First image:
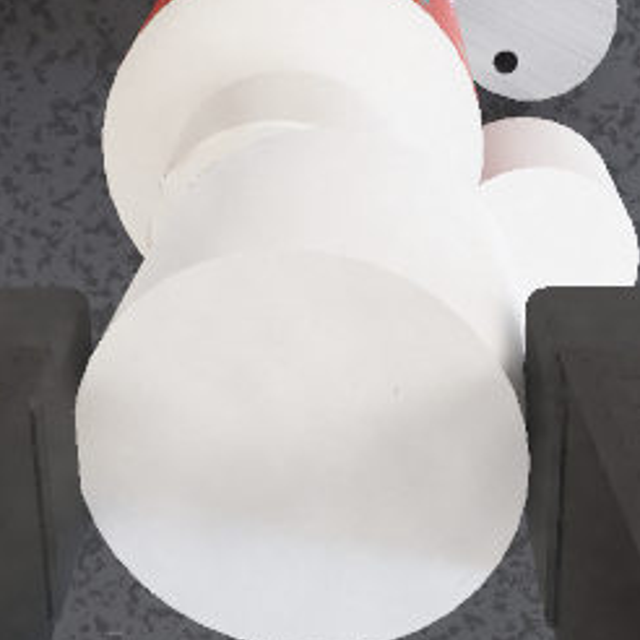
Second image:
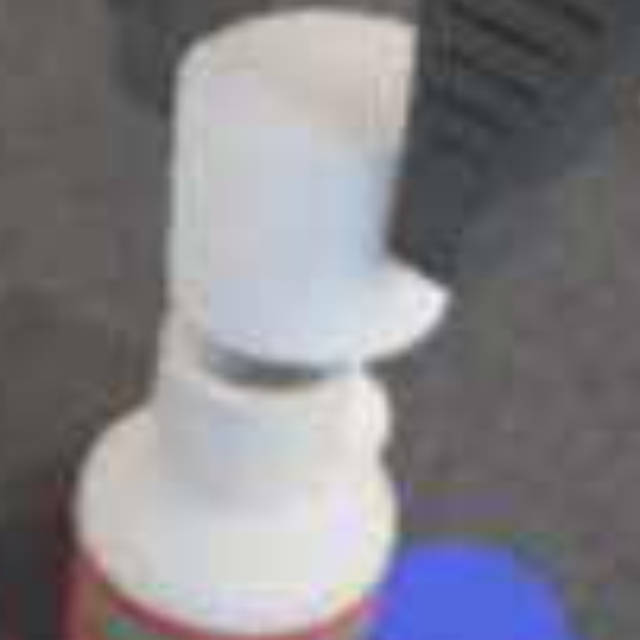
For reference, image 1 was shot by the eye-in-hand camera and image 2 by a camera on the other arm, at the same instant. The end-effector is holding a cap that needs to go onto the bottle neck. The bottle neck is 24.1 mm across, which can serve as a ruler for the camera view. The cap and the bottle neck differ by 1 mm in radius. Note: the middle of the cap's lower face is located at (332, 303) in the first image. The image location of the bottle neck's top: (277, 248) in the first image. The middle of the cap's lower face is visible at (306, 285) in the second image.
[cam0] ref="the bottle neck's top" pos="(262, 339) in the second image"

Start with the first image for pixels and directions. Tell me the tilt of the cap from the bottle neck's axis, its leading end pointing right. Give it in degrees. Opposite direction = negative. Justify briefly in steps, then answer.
Leading end at (332, 303)
20 mm back along its center line: (305, 421)
If it were straight, that would be at (326, 421)
The difference has a component of 21.1 px left
At about 14.15 px/mm, that's 21.1 / 14.15 = 1.5 mm
Its rear end leans asin(1.5 / 20) = 4° that way, so its leading end points right
Answer: 4

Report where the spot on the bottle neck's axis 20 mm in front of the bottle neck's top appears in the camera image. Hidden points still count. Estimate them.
(263, 346)

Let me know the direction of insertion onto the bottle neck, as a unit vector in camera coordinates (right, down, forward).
[0.06, -0.34, 0.94]

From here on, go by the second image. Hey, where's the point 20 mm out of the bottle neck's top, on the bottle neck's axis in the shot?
(285, 199)

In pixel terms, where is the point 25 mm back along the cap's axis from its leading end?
(327, 83)

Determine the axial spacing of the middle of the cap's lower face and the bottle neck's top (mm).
11.3 mm

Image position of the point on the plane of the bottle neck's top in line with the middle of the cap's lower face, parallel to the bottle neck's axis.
(292, 362)

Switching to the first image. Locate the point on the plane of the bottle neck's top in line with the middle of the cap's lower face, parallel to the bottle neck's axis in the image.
(334, 251)

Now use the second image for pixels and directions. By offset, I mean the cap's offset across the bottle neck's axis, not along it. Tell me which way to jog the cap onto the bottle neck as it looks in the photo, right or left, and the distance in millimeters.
Left, 3.9 millimeters

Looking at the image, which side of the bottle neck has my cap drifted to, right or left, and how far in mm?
Right, 3.9 mm

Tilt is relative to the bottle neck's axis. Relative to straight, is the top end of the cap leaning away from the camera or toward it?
It leans 3 degrees away from the camera.
